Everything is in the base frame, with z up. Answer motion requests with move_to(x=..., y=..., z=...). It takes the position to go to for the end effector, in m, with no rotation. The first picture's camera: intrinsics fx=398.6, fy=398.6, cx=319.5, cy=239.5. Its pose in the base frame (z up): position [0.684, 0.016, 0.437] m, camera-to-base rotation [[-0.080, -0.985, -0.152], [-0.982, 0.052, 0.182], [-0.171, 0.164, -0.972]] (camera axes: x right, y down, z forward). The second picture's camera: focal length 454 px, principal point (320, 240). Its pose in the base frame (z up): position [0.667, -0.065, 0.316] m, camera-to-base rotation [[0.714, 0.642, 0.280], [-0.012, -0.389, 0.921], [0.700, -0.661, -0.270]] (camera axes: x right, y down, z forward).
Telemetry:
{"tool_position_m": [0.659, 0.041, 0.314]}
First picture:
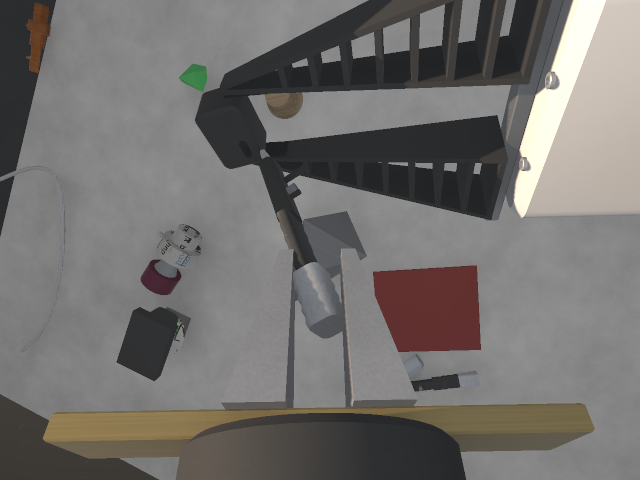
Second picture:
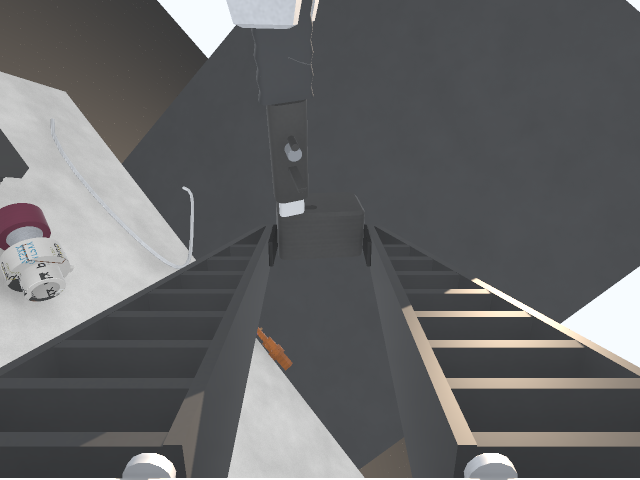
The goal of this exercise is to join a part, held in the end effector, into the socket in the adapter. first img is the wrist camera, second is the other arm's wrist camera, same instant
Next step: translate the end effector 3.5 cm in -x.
move_to(x=0.624, y=0.041, z=0.314)
